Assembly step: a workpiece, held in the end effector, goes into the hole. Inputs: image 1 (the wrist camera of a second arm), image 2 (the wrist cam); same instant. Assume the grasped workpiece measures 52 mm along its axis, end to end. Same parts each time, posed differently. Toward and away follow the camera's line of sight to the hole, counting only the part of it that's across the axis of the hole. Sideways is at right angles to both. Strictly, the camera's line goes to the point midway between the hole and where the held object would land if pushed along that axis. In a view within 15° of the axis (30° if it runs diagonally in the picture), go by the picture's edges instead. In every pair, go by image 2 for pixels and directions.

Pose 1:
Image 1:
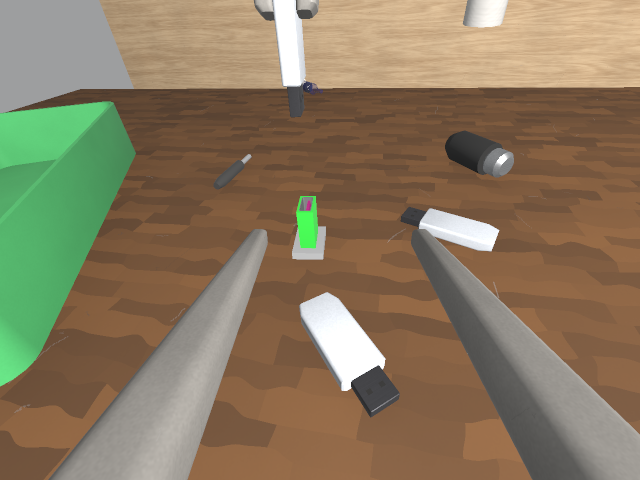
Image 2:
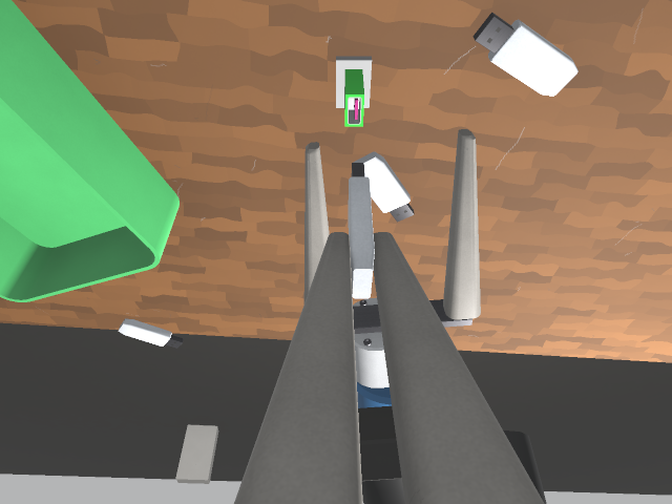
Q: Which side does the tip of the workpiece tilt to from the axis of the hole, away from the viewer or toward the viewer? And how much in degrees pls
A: 0 degrees
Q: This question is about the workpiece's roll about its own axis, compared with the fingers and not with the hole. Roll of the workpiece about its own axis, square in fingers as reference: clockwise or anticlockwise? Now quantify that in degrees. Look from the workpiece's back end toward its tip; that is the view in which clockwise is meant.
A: 0 degrees
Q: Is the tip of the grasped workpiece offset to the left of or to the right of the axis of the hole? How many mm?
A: 0.0 mm
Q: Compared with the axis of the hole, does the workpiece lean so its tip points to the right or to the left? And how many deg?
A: 0 degrees
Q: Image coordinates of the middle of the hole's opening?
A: x=354, y=111
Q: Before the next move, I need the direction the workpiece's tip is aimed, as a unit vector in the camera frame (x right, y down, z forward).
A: [0.00, -0.74, 0.67]

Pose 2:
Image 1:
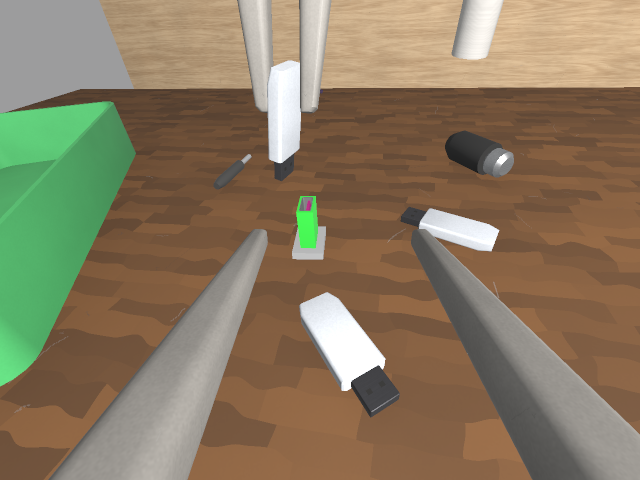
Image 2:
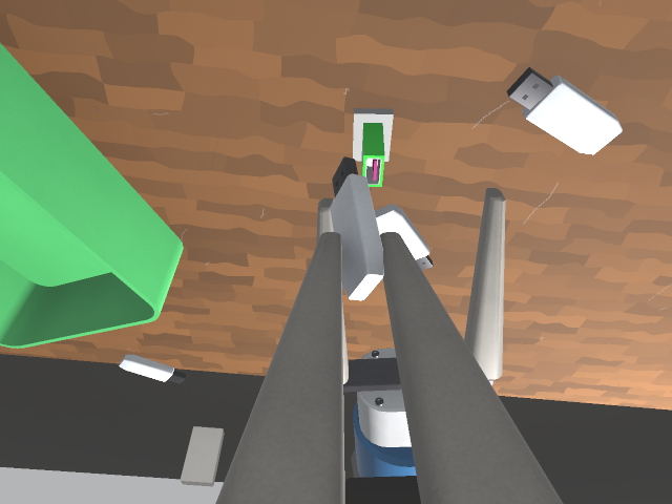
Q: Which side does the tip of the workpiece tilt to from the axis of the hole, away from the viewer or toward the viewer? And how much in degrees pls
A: Toward, 6 degrees
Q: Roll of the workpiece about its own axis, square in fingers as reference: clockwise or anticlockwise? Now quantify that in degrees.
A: Clockwise, 23 degrees
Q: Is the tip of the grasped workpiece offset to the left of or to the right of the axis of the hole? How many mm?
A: Left, 11.5 mm
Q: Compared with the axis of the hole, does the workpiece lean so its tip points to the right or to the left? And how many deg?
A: Left, 9 degrees
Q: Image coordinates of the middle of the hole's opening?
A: x=373, y=171
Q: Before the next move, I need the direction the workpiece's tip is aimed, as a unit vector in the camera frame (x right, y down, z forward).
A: [-0.12, -0.80, 0.59]

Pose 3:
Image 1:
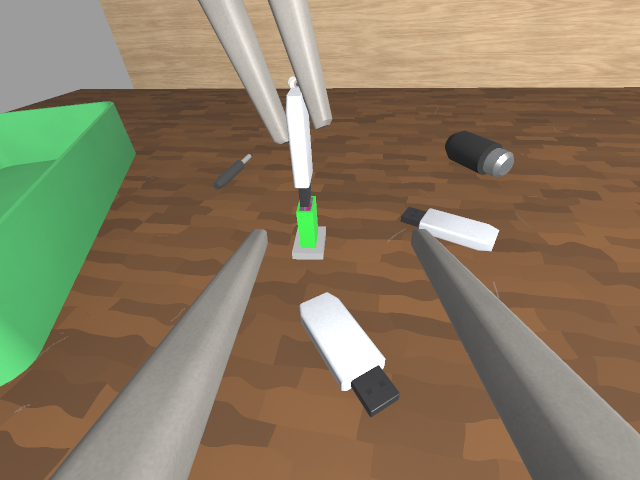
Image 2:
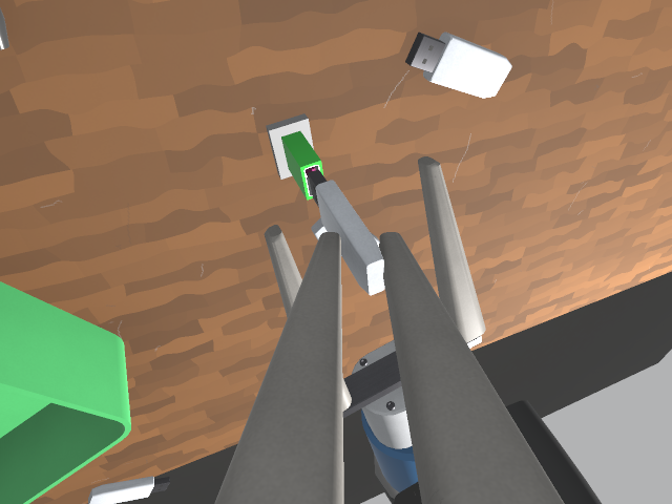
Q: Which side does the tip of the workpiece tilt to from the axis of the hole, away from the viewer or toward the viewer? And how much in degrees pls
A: 0 degrees
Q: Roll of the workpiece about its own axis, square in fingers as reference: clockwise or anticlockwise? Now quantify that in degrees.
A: Anticlockwise, 7 degrees
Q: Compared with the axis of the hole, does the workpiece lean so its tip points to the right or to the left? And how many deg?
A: 0 degrees
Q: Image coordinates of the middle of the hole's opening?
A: x=313, y=180
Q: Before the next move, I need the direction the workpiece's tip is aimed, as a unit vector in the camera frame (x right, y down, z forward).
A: [-0.39, -0.65, 0.66]

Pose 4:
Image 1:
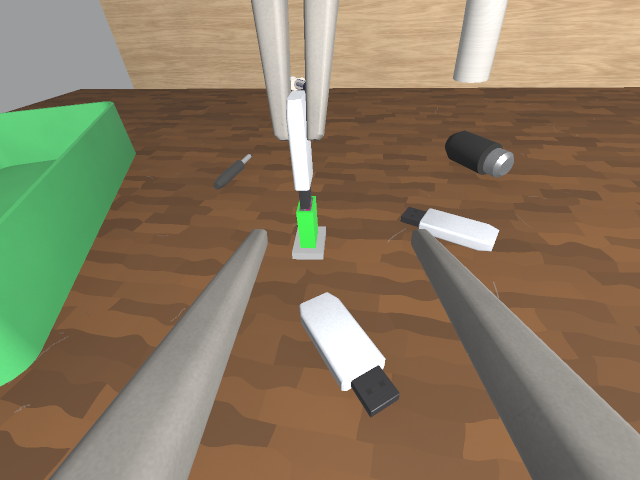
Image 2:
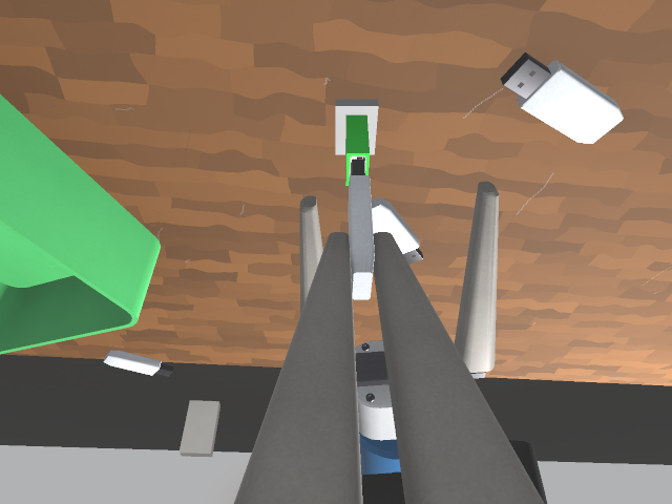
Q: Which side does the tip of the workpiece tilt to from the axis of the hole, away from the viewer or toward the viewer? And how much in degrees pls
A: 0 degrees
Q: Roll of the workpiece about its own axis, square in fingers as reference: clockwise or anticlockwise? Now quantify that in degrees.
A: 0 degrees
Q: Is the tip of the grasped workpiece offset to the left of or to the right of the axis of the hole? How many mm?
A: 0.0 mm
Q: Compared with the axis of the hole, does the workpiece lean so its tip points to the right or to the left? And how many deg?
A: 0 degrees
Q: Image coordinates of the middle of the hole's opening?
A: x=357, y=170
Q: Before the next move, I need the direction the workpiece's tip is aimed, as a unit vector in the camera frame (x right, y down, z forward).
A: [0.00, -0.78, 0.62]
